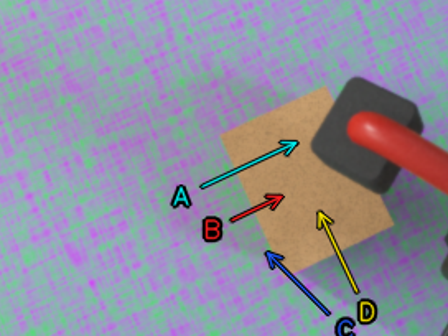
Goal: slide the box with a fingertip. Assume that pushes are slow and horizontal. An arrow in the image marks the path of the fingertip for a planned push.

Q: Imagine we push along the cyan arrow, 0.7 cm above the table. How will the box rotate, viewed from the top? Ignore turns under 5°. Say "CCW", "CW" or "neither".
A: CW
